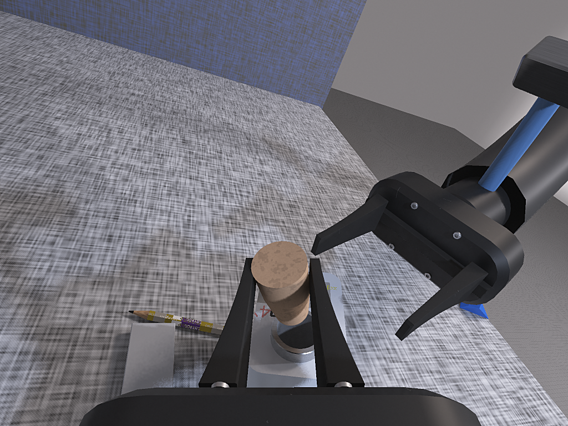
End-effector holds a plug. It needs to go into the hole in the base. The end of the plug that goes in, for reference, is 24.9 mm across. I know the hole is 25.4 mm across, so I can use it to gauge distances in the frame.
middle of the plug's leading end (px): (291, 309)
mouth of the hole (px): (298, 329)
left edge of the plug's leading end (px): (275, 308)
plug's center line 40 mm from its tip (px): (280, 267)
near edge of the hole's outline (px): (296, 348)
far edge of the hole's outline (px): (300, 311)
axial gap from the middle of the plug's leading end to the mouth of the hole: 13.7 mm
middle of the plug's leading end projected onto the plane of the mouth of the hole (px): (289, 325)
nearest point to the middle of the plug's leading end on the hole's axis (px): (301, 313)

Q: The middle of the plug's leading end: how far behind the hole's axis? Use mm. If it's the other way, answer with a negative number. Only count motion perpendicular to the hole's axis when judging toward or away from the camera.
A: 1.7

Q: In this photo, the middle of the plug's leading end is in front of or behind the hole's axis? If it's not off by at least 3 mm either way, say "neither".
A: neither

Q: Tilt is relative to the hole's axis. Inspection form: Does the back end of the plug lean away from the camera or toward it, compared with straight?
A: The back end leans 13.6° toward the camera.

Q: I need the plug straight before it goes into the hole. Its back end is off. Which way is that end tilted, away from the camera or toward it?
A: Toward the camera.

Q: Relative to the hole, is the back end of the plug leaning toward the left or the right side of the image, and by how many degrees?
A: Toward the left side, 11.0 degrees
